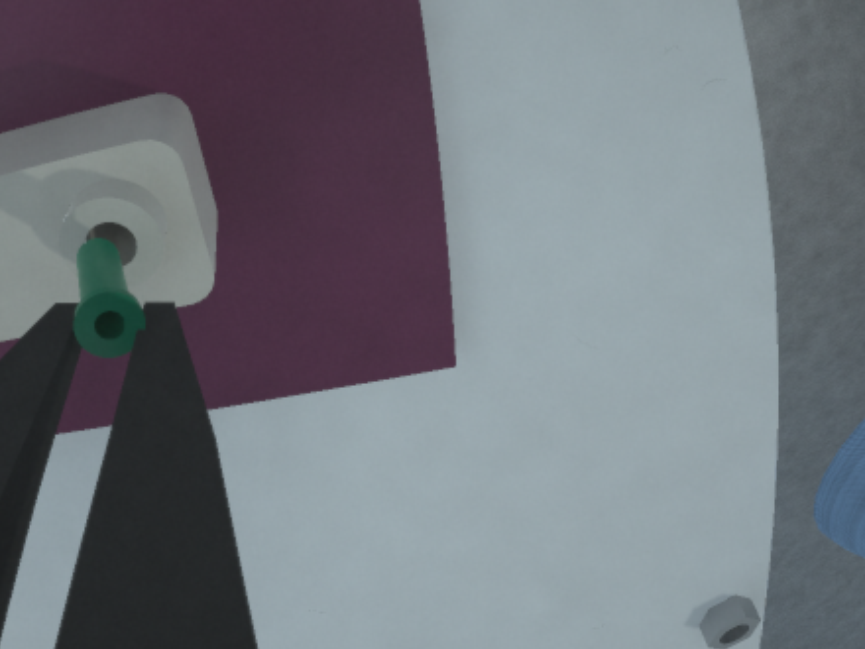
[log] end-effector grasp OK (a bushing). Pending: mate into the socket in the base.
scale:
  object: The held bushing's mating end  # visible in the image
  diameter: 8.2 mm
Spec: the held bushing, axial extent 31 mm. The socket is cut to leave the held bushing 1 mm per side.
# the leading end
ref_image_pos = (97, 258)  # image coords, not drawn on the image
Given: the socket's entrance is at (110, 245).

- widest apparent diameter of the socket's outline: 53 px
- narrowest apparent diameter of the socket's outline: 45 px
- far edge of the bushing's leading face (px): (93, 278)
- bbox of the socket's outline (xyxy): [84, 222, 137, 268]
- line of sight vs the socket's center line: 30.5°
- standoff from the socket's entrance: 2.3 mm
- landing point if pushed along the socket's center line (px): (99, 252)
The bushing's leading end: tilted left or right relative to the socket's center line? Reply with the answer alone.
left
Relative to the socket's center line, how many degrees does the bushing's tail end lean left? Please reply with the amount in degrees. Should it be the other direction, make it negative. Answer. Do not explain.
-8.7
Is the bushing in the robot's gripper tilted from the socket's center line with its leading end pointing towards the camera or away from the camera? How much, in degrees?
away, 14.2°
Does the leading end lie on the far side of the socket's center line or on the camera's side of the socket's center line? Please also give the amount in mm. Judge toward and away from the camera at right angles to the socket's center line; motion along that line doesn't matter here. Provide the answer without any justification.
far side, 2.2 mm
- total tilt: 16.6°
